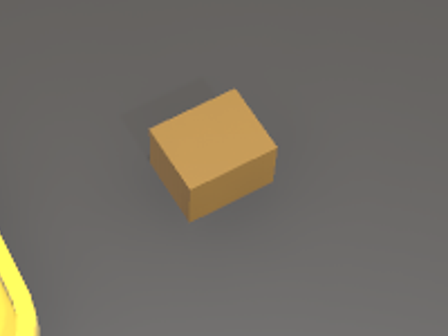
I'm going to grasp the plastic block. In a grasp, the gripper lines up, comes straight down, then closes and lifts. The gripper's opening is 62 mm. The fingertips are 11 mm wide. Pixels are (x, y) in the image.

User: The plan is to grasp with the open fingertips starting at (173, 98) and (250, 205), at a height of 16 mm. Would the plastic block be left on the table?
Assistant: No
